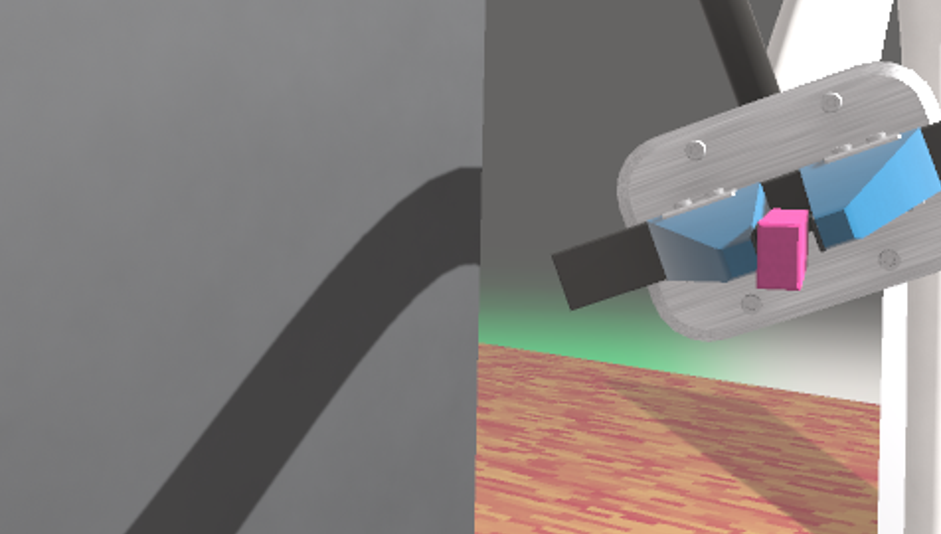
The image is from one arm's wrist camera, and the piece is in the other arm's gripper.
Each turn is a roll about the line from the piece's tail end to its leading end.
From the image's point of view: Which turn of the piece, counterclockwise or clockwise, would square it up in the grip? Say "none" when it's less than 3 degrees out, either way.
counterclockwise
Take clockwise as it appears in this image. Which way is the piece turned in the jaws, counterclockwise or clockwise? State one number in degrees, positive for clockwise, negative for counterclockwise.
21
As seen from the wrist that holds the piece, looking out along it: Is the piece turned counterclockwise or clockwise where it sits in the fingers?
counterclockwise
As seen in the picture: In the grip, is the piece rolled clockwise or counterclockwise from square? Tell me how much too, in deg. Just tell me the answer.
21 degrees clockwise
